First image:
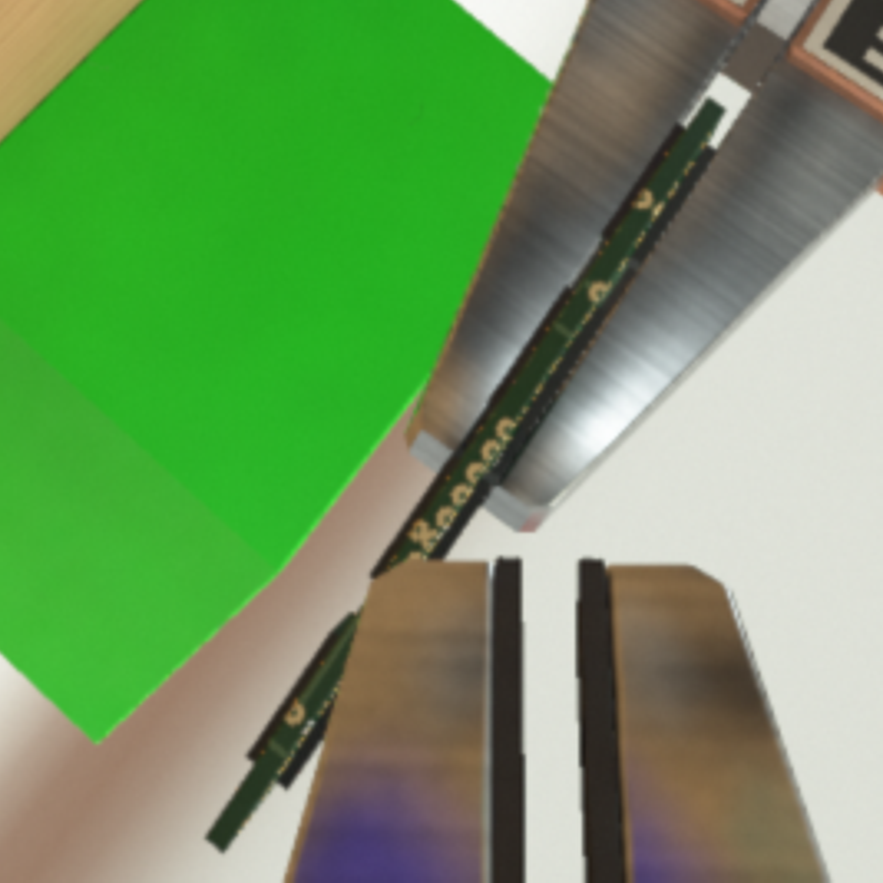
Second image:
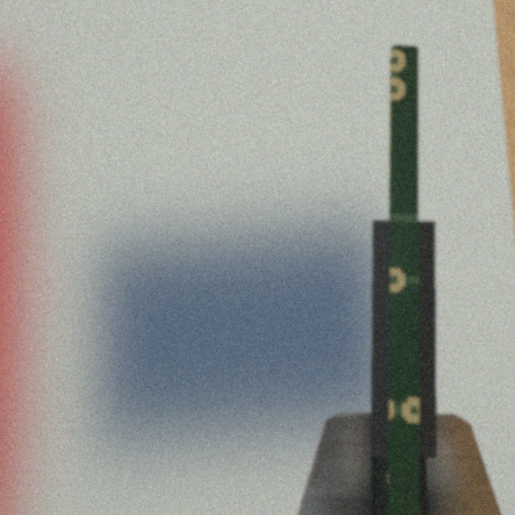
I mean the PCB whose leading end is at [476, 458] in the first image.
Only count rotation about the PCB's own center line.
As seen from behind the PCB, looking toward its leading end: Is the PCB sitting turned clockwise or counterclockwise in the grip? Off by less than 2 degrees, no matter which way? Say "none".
none
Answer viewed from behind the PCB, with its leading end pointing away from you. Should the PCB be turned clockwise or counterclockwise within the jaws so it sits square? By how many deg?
clockwise, 1 degree
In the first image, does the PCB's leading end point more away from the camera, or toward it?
toward
